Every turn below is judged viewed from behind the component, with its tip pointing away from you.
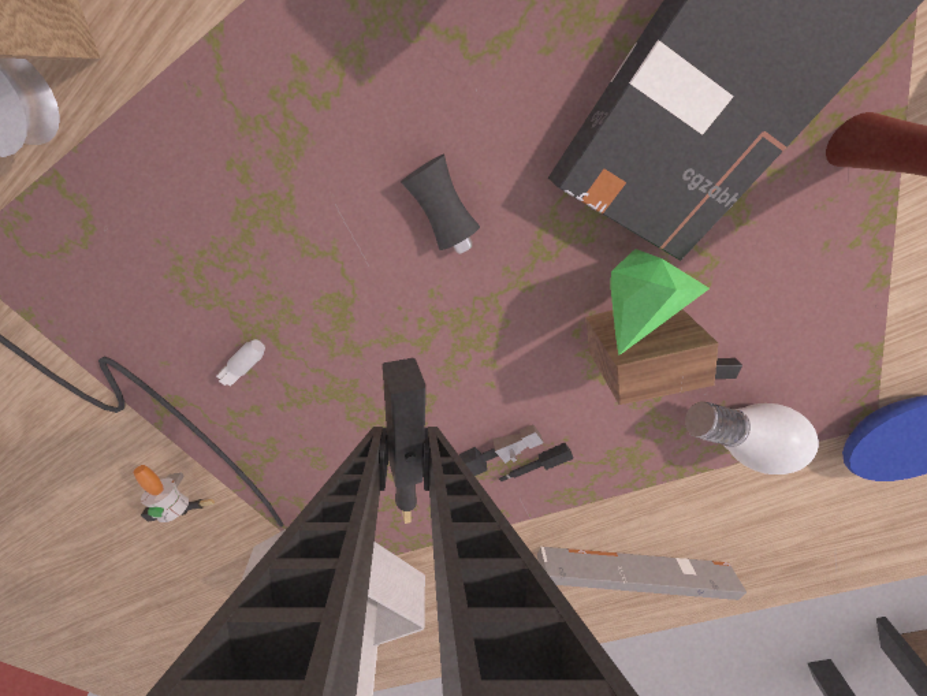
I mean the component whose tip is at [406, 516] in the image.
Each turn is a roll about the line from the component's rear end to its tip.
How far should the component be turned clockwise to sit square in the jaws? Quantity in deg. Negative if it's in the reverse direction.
15
